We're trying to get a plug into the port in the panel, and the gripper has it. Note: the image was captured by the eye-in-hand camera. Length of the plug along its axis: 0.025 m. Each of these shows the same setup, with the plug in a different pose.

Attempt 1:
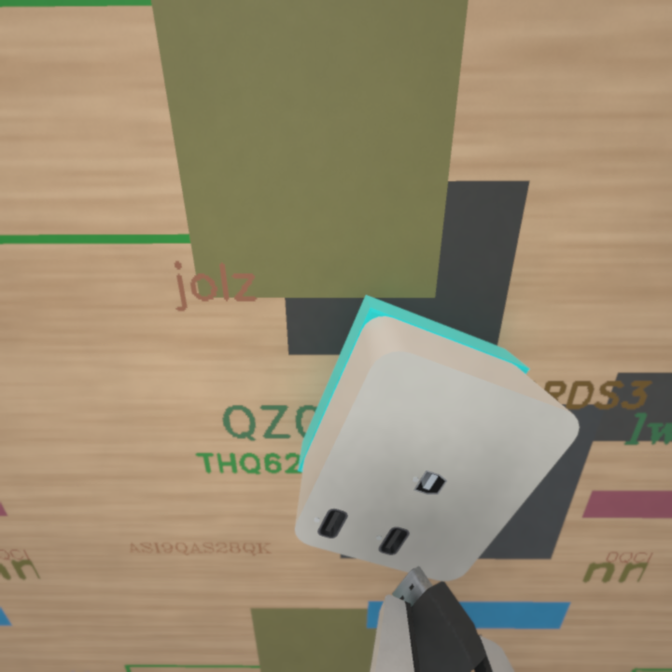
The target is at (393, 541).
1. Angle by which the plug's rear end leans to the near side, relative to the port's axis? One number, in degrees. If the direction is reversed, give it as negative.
-19
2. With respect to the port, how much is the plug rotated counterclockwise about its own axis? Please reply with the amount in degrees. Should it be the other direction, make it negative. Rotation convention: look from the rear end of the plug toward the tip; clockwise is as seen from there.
-9
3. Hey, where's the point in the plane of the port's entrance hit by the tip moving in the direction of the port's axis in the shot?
(398, 540)

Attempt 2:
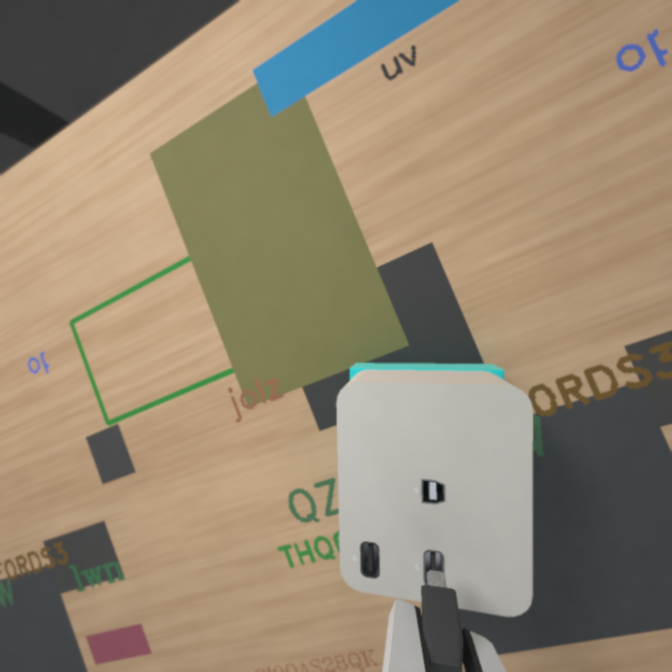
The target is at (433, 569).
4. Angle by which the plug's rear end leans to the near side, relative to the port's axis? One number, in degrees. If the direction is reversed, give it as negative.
-14
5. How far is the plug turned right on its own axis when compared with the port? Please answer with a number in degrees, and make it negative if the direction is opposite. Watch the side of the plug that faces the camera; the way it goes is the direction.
-2
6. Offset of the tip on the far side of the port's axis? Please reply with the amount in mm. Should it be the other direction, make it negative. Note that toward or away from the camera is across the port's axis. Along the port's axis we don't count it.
-4.9
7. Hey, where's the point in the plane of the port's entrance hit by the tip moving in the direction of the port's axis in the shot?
(433, 556)

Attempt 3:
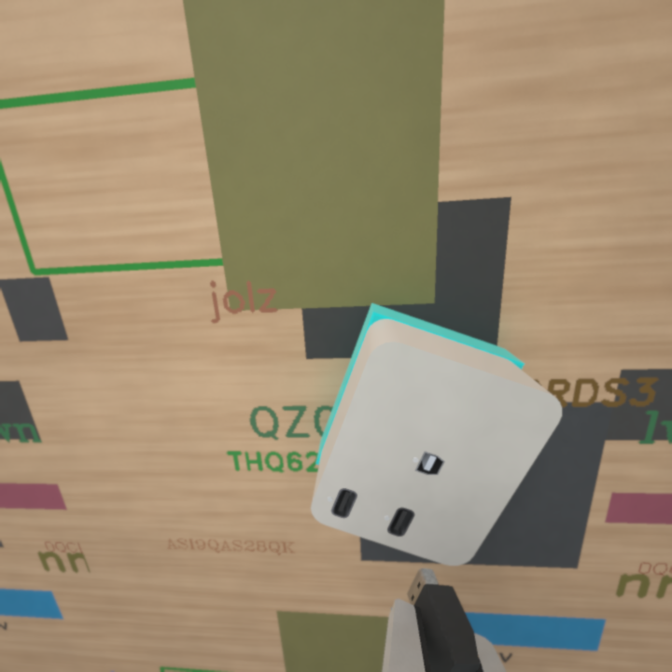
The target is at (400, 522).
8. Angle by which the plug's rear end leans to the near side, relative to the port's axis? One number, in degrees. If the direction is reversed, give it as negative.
-3
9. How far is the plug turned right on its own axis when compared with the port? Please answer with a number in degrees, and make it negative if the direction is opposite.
-1
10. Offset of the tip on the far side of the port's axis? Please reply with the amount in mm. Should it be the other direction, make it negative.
2.2
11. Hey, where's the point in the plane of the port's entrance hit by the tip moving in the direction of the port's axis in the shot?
(410, 525)

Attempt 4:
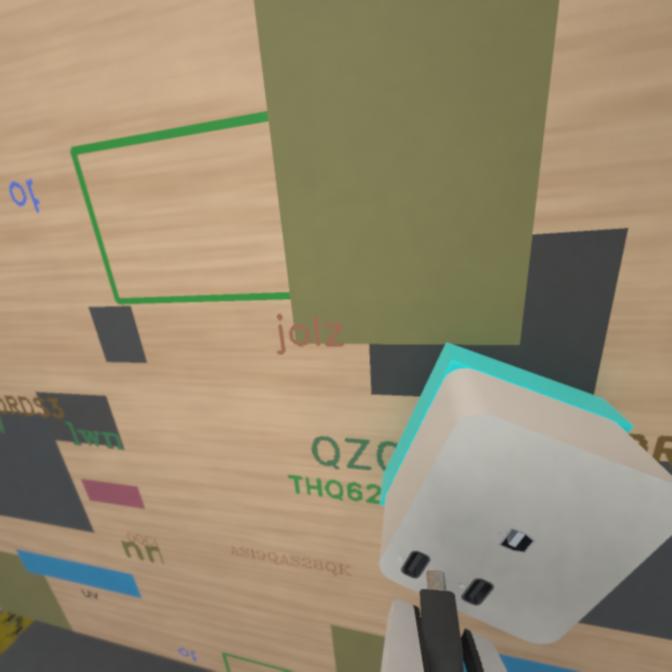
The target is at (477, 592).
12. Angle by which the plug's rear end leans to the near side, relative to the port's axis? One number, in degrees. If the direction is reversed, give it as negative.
-7
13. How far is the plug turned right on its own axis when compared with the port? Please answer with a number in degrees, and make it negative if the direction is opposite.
-27
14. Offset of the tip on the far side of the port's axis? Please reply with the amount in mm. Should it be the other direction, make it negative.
-20.0
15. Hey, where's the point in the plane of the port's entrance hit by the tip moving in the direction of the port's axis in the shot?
(434, 549)

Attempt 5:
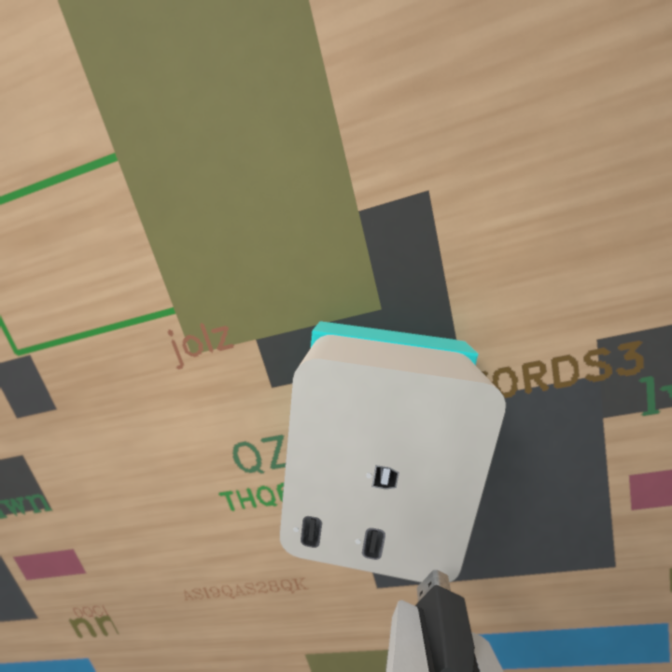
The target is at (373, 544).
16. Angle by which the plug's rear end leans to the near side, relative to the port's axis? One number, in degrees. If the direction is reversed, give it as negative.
-6
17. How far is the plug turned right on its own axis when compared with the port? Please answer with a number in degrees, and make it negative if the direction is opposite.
18
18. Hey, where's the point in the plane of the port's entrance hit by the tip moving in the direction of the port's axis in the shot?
(426, 548)

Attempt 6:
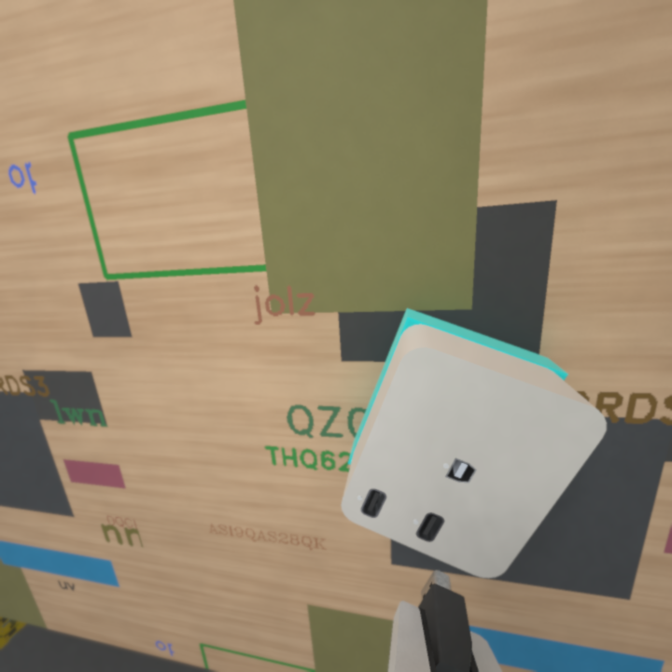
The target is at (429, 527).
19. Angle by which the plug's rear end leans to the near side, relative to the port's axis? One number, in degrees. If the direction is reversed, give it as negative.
0
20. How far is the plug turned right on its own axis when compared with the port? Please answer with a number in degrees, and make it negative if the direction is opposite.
0
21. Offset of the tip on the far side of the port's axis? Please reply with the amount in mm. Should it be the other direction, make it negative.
0.0
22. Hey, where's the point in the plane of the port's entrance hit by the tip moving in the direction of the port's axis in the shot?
(429, 527)

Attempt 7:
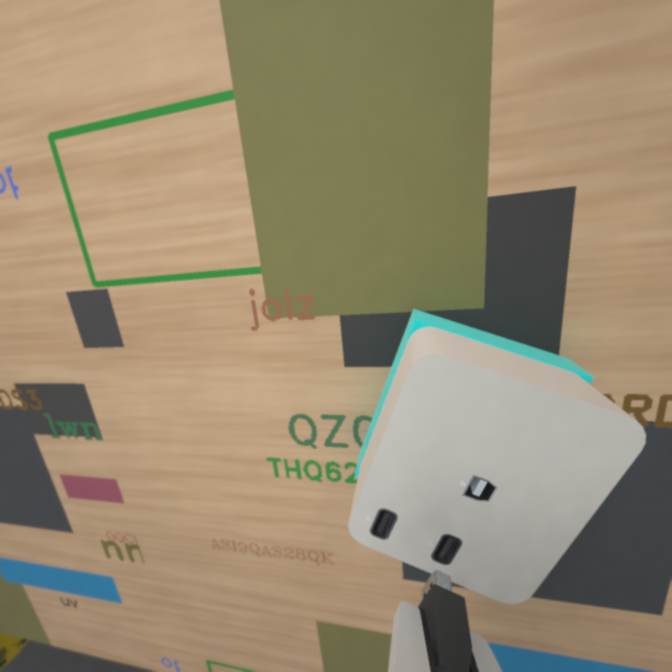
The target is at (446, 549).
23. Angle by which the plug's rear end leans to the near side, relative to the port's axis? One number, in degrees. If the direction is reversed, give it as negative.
-2
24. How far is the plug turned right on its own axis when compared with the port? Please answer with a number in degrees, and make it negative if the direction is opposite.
2
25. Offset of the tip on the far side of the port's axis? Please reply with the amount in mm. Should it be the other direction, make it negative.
0.5
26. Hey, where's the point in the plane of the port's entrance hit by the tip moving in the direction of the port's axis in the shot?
(432, 550)
